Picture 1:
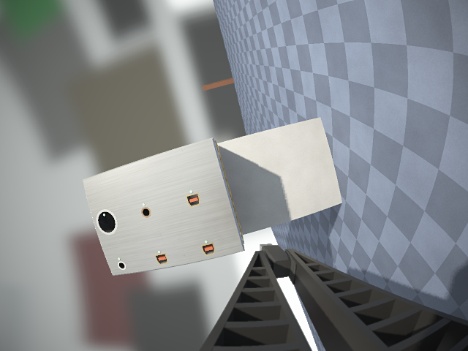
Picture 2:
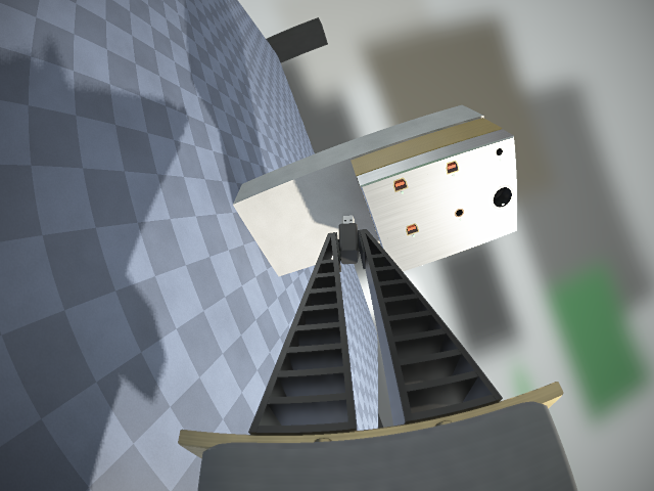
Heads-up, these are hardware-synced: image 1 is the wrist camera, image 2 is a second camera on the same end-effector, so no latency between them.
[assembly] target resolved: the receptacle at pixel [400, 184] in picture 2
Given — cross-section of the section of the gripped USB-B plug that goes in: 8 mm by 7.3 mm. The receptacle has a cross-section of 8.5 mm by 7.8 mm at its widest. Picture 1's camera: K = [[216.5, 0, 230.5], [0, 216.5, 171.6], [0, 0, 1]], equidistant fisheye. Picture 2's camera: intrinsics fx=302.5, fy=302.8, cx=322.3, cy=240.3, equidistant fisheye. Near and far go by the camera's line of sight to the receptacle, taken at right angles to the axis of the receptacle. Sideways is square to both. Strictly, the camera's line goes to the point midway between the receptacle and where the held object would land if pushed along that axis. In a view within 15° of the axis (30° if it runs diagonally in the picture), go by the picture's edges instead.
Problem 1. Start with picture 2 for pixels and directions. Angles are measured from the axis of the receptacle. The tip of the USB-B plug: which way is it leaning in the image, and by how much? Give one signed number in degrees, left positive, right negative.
-6°
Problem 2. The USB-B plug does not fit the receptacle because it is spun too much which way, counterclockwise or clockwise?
clockwise
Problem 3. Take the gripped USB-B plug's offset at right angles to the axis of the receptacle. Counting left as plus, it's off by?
41.4 mm
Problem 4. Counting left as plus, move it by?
-41.4 mm
